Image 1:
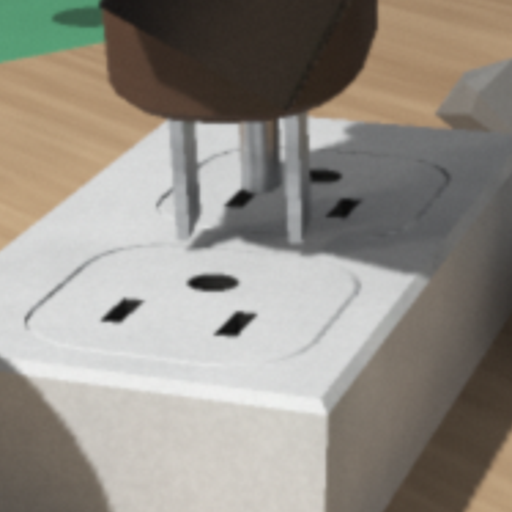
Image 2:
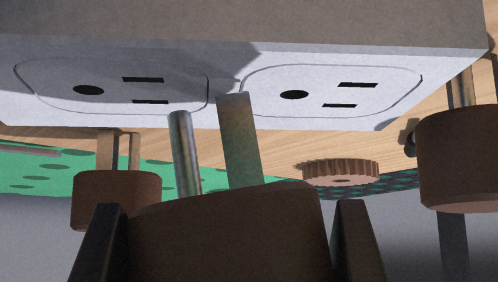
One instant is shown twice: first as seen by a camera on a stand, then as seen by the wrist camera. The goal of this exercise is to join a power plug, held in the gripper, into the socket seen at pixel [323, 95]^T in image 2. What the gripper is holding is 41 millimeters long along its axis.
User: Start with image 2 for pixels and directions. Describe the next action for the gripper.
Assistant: Swing the power plug's back end 9° left, pivoting on its tip. Roll it 7° clockwise, as seen from its back end. Move the power plug 22.8 mm right and 2.0 mm away from the camera. Then push it straight in.
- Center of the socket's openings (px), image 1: [194, 300]
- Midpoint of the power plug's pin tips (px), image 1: [252, 210]
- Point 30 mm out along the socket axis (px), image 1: [195, 17]
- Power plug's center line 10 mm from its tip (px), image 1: [248, 129]
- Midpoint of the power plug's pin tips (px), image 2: [208, 107]
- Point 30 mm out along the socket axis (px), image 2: [330, 248]
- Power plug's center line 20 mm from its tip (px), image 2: [223, 208]
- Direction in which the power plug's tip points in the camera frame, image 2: [-0.16, -0.96, 0.21]
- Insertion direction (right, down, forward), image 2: [-0.01, -0.97, 0.24]
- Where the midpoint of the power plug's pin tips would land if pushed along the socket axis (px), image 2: [208, 94]
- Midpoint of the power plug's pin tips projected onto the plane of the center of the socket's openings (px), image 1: [252, 233]
